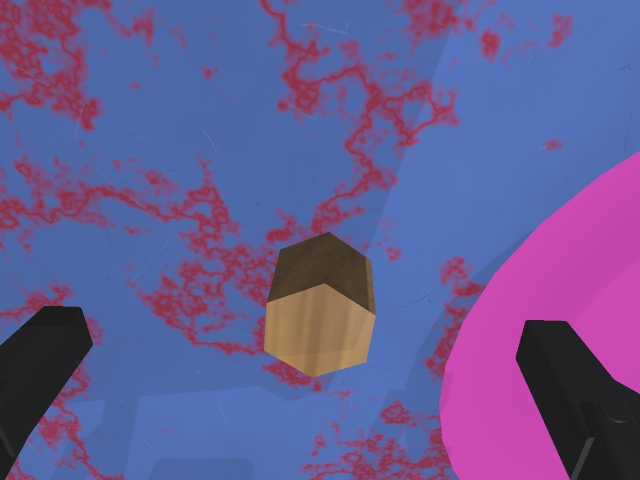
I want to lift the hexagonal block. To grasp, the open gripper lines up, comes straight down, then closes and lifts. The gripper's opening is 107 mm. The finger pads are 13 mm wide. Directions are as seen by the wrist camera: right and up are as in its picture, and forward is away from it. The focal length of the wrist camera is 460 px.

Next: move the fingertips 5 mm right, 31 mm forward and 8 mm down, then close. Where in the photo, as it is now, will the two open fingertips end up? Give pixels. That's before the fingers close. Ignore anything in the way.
[152, 334] and [492, 344]

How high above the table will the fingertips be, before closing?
33 mm

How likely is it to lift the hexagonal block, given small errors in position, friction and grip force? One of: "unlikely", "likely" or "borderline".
borderline
